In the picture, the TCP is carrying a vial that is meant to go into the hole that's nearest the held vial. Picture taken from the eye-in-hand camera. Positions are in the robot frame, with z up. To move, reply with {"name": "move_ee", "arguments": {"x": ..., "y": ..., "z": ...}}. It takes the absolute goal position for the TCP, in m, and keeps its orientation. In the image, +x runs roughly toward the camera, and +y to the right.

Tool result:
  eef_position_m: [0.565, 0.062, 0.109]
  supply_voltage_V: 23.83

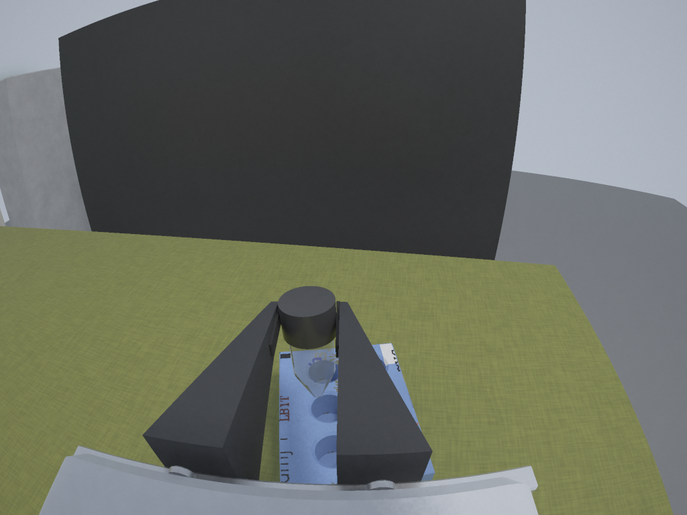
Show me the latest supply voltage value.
23.83 V

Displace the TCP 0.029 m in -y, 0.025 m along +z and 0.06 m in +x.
{"name": "move_ee", "arguments": {"x": 0.625, "y": 0.033, "z": 0.134}}
